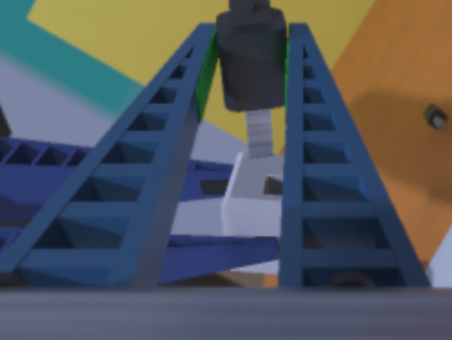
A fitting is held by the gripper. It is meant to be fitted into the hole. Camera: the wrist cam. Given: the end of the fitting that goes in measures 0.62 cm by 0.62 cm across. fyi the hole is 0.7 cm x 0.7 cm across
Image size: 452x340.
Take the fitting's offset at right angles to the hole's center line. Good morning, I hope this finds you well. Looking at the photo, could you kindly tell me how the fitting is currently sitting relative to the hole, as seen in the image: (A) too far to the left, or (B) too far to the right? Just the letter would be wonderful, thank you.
A

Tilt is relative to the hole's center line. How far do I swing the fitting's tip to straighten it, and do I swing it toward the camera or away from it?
3°, away from the camera

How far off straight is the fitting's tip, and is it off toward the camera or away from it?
3°, toward the camera

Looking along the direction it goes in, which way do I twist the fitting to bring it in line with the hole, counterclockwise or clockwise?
Twist it 15° clockwise.

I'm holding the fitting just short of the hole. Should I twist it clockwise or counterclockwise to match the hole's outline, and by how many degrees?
Clockwise, 15 degrees.

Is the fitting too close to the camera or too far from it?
Too far

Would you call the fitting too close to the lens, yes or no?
No

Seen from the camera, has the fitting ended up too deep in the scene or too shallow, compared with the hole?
Too deep

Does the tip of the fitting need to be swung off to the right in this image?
No.

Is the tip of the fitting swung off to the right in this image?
Yes.
